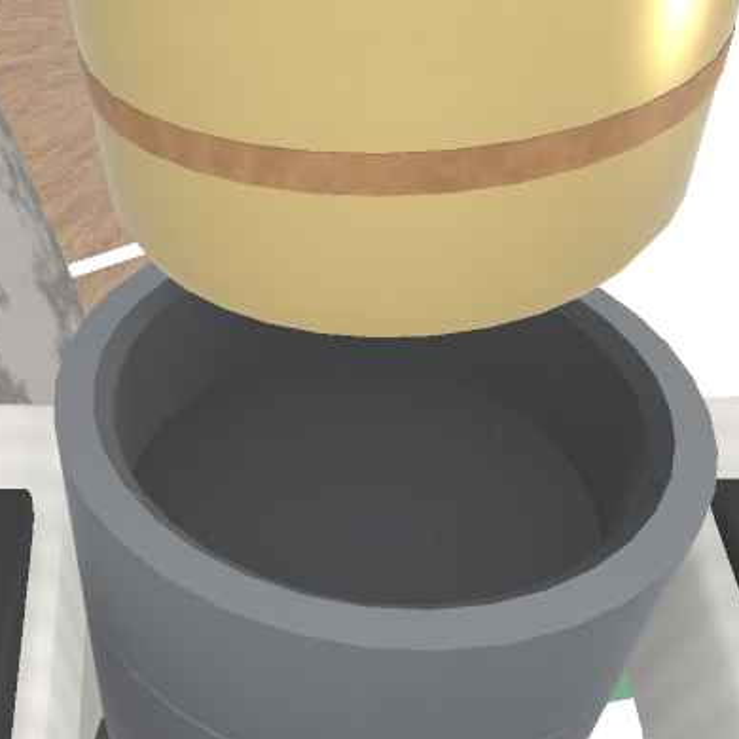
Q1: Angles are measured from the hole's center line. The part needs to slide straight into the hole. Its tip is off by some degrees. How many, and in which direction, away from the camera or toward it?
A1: 3 degrees, away from the camera.

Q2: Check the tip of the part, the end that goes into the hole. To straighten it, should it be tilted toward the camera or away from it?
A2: Toward the camera

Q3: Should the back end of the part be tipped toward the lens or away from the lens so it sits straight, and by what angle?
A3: Away from the lens, 3°

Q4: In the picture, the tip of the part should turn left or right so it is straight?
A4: left

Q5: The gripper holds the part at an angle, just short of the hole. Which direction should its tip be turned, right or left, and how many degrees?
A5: Left, 5 degrees

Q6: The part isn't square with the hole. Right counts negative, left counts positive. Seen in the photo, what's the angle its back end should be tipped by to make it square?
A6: -5°

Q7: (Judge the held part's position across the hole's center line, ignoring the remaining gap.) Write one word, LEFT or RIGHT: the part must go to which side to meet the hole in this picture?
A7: RIGHT
